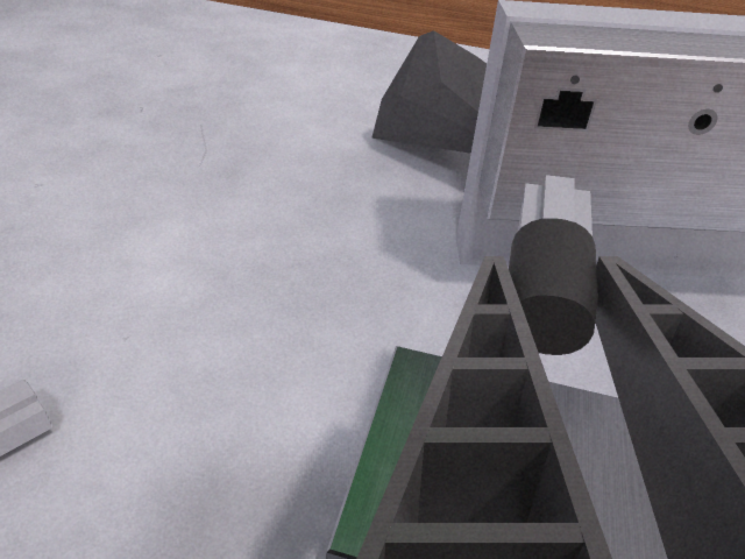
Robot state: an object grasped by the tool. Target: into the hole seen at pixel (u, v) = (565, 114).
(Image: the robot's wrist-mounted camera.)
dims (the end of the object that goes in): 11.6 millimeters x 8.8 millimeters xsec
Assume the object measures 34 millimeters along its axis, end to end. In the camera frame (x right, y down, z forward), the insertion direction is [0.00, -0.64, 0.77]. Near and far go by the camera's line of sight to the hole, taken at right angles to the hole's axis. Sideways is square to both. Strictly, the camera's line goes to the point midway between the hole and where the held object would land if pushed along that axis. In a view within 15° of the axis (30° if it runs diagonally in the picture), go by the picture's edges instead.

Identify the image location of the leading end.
[554, 201]
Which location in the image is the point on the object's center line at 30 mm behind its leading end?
[550, 306]
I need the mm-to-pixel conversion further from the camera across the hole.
3.7
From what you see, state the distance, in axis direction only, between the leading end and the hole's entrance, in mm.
40.1 mm
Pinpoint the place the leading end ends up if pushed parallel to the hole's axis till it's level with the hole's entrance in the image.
[516, 110]
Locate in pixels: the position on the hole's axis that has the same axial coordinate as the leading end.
[616, 205]
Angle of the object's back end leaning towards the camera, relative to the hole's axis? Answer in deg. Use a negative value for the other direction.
8
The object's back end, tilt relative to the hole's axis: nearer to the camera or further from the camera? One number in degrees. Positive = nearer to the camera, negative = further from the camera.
8
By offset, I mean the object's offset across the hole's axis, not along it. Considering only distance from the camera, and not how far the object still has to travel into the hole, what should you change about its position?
Move it farther from the camera
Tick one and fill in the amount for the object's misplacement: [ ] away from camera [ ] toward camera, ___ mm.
Toward camera, 7.0 mm
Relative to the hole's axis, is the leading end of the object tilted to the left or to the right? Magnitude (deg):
Right, 12°
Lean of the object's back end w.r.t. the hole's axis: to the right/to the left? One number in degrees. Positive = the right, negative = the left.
-12
